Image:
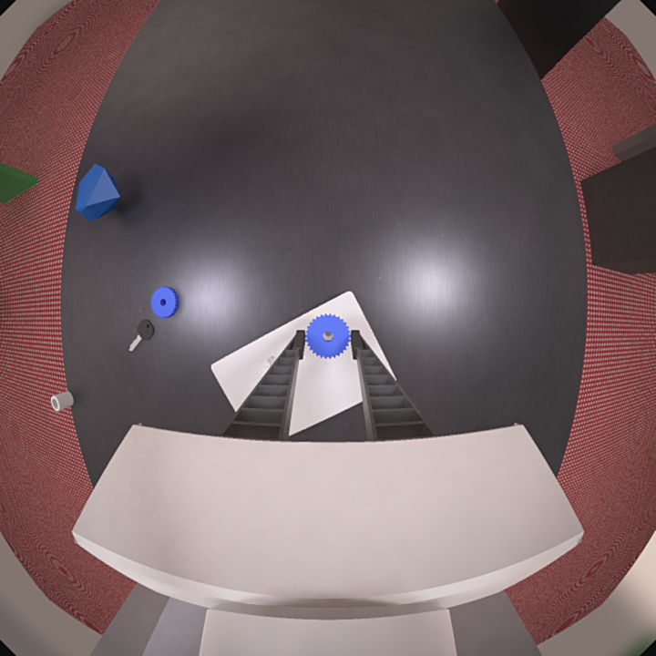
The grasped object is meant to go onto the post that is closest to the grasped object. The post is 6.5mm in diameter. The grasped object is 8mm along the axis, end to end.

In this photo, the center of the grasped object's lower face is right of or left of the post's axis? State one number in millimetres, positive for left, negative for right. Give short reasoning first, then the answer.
Leading end at (328, 335), post at (328, 332)
Gap along the axis ≈ 9.5 mm
Pushed straight on, it lands at (328, 334)
Its miss has a component of 0.6 px left
Scale that way ≈ 1.31 px/mm
Offset = 0.6 / 1.31 = 0.5 mm
Answer: 0.5
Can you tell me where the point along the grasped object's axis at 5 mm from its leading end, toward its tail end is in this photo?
(328, 336)
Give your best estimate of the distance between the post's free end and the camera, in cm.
21.5 cm
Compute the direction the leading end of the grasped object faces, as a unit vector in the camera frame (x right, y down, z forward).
[0.00, -0.07, 1.00]
